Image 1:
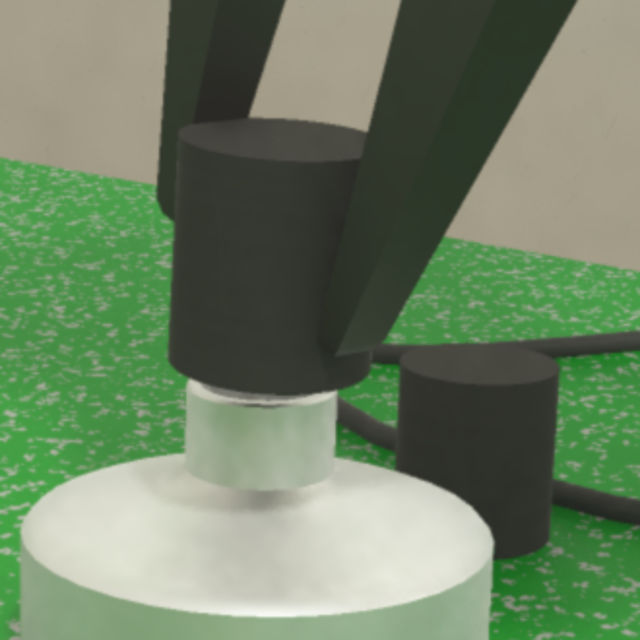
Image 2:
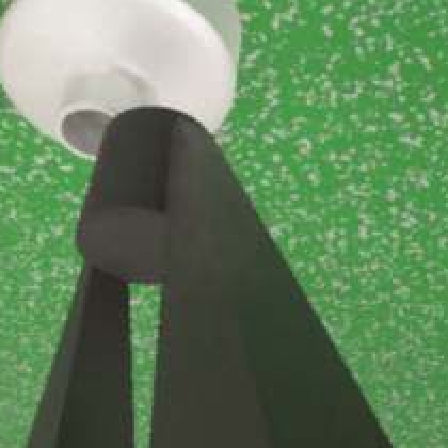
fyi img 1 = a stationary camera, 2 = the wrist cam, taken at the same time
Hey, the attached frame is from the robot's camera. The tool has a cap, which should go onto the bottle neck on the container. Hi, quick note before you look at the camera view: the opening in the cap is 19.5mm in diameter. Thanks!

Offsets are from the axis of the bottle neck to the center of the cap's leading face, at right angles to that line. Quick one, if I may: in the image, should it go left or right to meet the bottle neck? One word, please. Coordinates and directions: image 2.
left
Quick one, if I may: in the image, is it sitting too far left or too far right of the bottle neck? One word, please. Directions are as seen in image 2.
right
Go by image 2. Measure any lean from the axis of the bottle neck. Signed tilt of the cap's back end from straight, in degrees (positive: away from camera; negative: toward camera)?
-2°
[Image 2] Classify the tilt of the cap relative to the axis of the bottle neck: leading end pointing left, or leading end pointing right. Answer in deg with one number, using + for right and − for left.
-1
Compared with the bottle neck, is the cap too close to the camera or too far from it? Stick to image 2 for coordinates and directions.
Too close
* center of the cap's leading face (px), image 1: (269, 364)
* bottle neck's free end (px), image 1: (261, 383)
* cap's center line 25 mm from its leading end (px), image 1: (282, 146)
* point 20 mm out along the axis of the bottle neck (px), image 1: (266, 220)
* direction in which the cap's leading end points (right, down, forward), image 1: [-0.06, 0.96, 0.27]
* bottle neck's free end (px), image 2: (94, 133)
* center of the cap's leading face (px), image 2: (158, 146)
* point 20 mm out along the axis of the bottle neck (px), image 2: (71, 205)
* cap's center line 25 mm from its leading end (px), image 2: (138, 244)
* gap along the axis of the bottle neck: 6.8 mm
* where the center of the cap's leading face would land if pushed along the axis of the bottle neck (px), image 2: (164, 122)
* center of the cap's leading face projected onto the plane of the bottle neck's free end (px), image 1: (267, 422)
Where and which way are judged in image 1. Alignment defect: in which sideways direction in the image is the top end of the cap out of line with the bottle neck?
Right
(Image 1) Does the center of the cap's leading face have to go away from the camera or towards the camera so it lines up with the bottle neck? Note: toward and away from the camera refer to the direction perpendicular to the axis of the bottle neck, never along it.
away
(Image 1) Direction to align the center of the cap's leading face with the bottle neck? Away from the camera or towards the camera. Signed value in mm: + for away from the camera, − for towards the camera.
+16.2
